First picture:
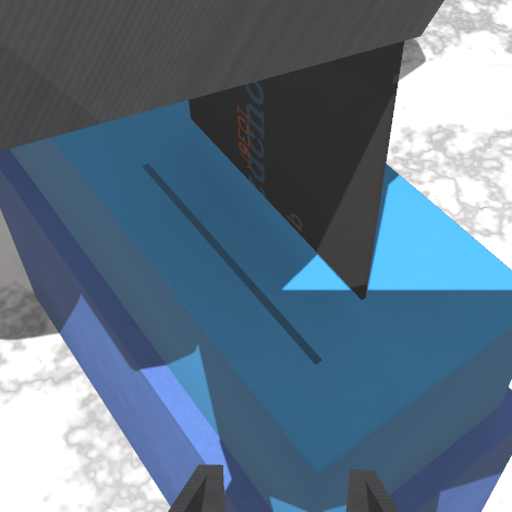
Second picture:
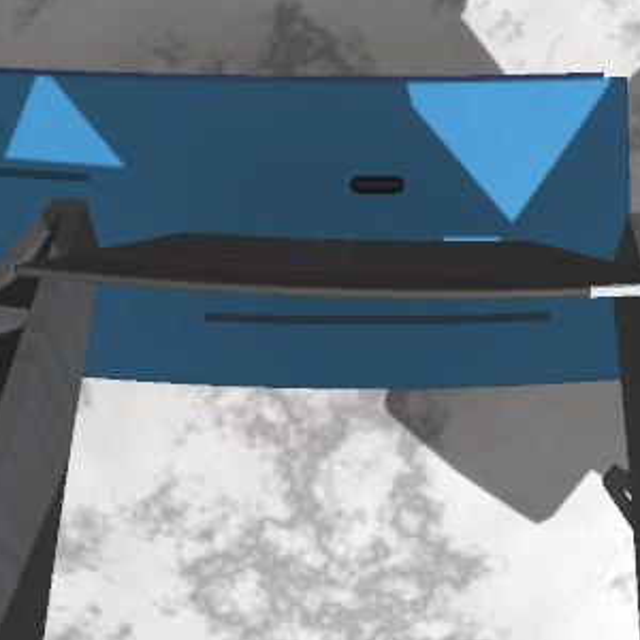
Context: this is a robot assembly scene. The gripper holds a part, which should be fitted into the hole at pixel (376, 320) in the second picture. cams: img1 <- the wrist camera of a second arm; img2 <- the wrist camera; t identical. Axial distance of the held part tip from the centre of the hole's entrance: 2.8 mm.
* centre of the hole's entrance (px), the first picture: (222, 252)
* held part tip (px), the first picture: (269, 199)
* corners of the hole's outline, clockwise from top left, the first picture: (144, 168), (150, 165), (318, 356), (312, 360)
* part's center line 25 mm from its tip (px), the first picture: (268, 96)
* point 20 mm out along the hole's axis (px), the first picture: (216, 176)
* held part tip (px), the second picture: (356, 242)
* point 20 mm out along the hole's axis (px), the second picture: (379, 336)
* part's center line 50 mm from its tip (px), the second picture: (355, 263)
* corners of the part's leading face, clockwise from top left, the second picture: (192, 232), (520, 240), (520, 246), (192, 238)
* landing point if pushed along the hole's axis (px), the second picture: (356, 241)
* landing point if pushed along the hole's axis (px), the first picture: (269, 209)

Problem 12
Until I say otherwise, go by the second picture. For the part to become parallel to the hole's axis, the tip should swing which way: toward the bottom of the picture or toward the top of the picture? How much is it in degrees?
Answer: 0°

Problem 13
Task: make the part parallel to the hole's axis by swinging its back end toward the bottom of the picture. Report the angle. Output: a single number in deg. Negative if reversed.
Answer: 0

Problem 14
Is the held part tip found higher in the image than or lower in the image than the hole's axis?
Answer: higher

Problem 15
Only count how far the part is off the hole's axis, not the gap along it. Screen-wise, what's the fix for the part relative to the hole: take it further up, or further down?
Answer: Take it further down on the screen.

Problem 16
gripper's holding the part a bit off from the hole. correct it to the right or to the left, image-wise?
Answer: to the right

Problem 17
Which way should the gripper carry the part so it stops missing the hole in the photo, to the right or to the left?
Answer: It should carry it to the right.

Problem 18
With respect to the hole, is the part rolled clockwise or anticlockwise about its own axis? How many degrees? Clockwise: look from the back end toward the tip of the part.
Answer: clockwise, 1°

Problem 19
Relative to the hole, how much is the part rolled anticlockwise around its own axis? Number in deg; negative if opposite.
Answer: -1
